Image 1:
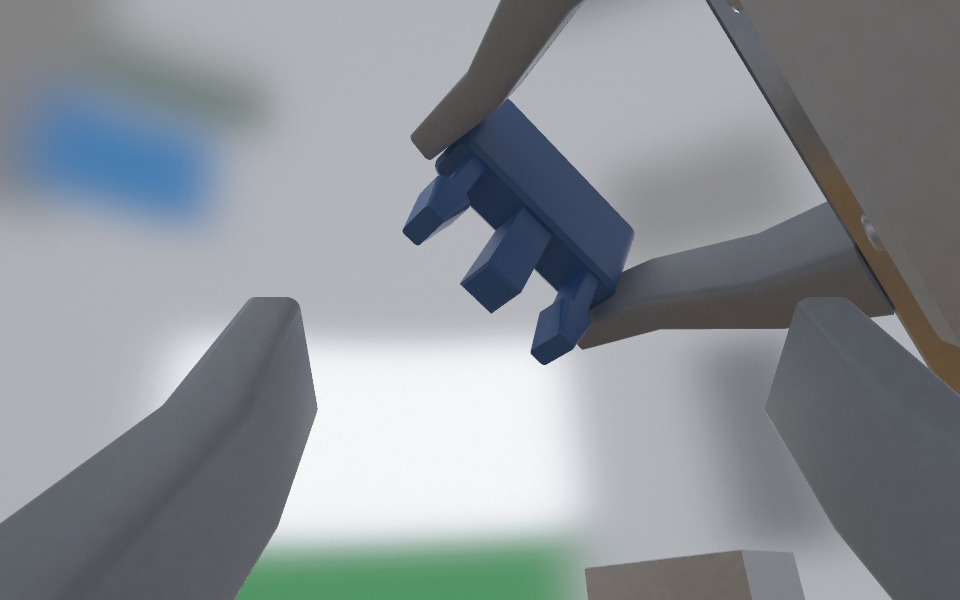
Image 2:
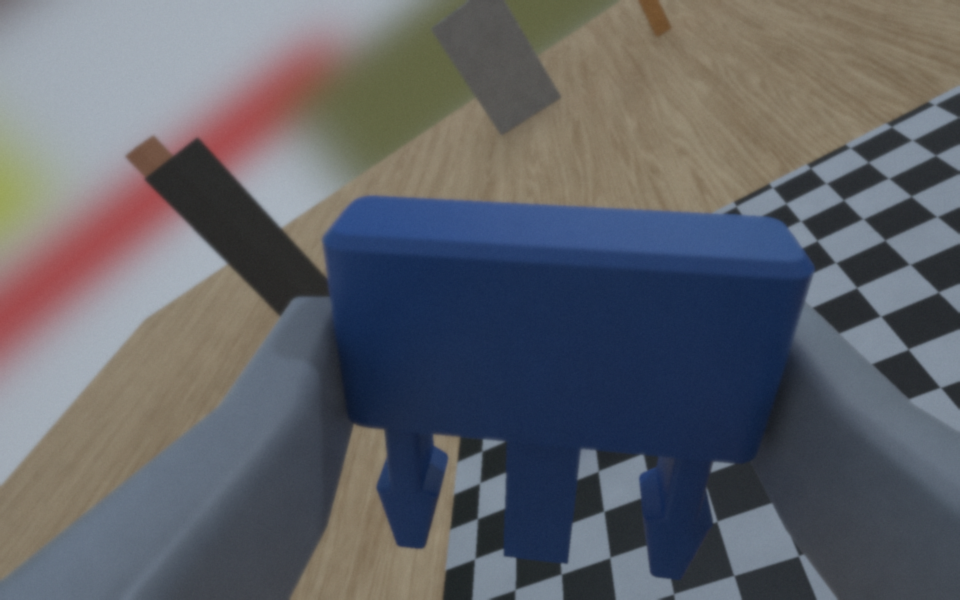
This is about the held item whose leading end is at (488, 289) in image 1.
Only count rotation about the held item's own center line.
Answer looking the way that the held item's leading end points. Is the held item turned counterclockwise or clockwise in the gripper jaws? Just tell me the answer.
Clockwise
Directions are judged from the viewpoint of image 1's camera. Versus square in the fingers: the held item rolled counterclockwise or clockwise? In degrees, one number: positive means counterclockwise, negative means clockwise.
8
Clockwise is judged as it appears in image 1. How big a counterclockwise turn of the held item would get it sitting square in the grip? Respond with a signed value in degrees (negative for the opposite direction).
-8
